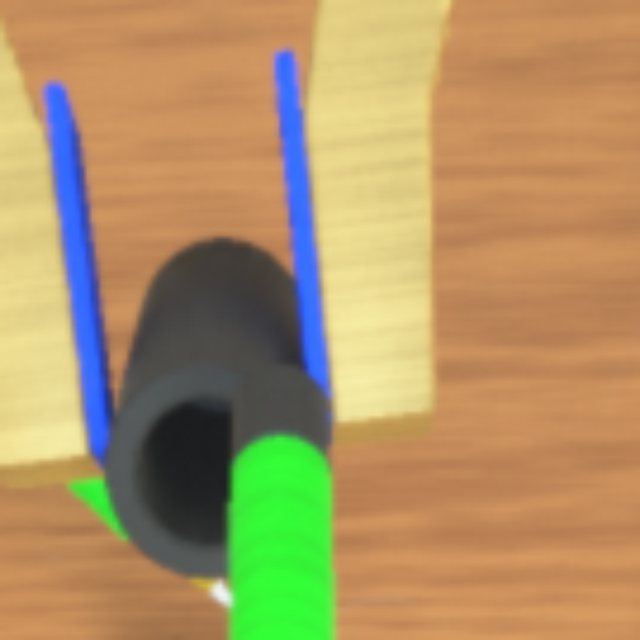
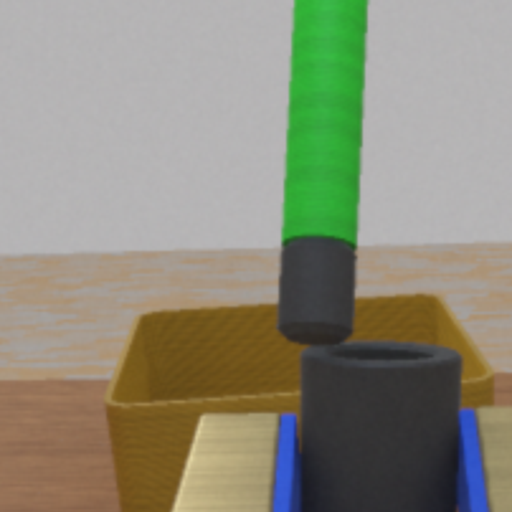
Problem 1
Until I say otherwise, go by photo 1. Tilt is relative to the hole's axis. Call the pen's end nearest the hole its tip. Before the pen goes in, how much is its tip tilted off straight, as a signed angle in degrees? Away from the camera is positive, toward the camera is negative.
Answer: -20.3°
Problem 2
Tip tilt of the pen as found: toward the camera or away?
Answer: As found, the tip is tilted 20.3° toward the camera.
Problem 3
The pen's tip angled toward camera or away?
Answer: toward
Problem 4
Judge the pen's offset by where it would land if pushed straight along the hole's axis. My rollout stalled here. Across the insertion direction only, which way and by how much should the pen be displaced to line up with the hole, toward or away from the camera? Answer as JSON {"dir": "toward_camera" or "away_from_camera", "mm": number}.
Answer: {"dir": "away_from_camera", "mm": 7.6}
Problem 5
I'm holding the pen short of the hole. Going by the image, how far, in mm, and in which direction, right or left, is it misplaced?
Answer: 6.1 mm, right
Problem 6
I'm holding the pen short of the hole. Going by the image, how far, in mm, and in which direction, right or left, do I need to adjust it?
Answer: 6.1 mm, left
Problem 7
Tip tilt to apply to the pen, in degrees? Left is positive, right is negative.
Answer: -2.8°
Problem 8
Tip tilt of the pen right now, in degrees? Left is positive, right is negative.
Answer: +2.8°
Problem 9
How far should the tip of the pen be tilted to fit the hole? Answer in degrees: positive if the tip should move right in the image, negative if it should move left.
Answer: +2.8°
